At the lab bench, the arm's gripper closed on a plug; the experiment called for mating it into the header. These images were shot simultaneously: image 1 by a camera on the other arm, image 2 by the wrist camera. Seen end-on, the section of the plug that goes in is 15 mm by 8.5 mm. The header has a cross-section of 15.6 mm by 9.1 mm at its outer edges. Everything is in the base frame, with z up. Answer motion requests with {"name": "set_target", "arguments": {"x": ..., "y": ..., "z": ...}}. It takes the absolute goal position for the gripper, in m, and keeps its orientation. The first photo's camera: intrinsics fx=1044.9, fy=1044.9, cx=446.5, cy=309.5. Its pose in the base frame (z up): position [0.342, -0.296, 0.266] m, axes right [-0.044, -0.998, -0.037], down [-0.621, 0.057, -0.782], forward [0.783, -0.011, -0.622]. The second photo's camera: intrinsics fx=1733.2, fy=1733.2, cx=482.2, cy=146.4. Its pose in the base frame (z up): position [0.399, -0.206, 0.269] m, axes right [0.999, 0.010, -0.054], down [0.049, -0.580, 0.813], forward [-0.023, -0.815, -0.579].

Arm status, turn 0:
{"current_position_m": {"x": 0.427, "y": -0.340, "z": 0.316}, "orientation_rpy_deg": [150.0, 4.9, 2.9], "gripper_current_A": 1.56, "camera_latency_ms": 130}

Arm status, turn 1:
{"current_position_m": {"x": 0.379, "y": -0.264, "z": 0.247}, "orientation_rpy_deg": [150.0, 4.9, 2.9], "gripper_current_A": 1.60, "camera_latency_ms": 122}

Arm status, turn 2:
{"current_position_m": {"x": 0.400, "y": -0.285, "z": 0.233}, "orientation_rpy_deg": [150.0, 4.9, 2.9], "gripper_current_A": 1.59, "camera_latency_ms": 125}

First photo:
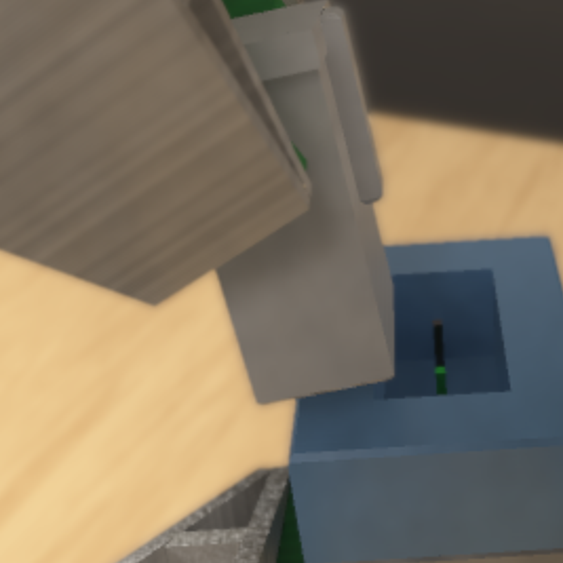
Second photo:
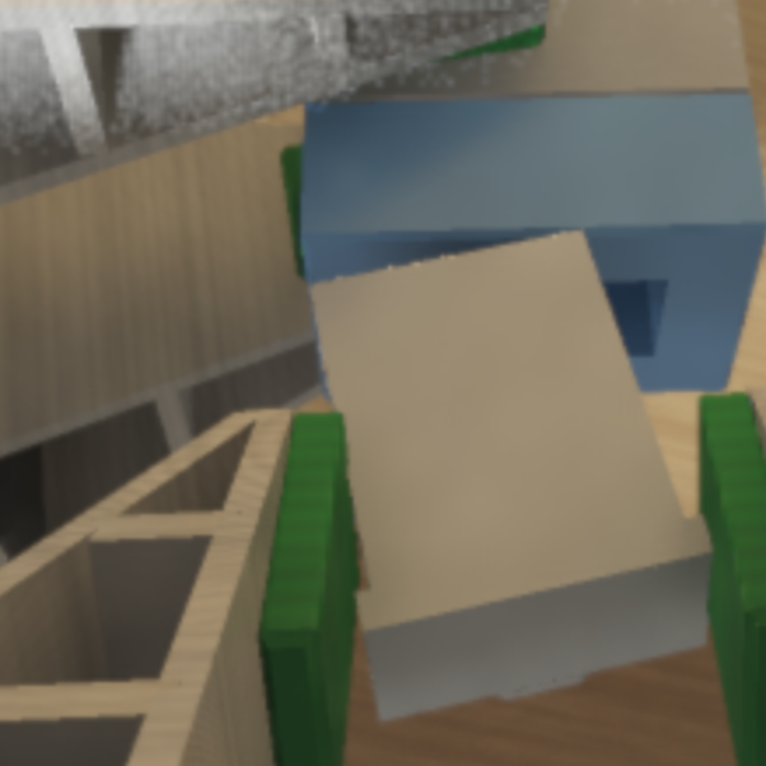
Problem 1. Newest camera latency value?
125 ms
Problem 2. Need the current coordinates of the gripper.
{"x": 0.400, "y": -0.285, "z": 0.233}
